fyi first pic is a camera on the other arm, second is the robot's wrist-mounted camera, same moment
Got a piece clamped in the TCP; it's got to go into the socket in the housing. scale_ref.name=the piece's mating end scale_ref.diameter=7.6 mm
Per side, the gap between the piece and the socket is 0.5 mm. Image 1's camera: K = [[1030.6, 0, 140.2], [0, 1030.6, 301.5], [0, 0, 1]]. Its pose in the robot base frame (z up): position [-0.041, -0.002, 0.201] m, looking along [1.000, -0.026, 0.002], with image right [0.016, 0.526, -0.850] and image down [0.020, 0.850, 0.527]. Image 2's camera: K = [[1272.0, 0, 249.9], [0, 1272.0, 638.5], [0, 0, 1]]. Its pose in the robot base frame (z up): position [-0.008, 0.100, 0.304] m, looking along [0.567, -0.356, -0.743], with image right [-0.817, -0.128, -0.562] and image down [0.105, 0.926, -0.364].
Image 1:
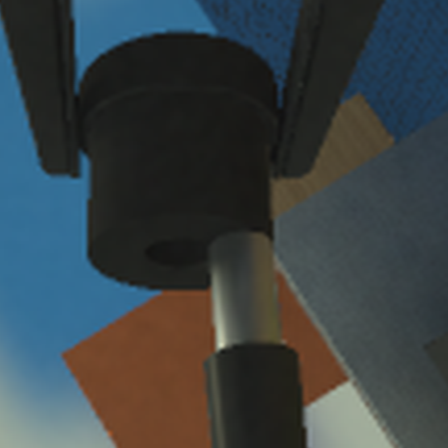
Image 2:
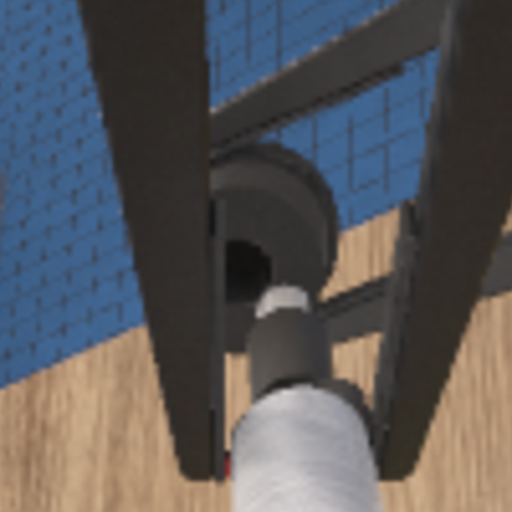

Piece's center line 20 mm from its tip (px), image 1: [255, 402]
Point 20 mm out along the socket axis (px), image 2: [224, 319]
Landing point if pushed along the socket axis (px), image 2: [285, 311]
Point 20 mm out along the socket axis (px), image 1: [183, 412]

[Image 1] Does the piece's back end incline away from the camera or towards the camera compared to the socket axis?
Towards
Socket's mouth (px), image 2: [239, 273]
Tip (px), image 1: [240, 246]
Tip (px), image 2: [284, 312]
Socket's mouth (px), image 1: [180, 255]
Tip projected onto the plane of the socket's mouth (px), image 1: [240, 242]
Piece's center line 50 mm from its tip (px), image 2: [301, 459]
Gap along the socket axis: 0.5 mm
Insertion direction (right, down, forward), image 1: [0.00, -0.93, 0.37]

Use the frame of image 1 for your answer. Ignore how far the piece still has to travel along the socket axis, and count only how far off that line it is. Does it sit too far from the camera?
No.

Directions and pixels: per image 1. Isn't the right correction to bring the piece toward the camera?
No

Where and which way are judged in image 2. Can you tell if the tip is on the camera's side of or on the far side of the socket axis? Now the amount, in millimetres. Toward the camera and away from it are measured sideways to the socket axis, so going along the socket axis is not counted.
Far side, 3.3 mm

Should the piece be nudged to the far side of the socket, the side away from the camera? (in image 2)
No
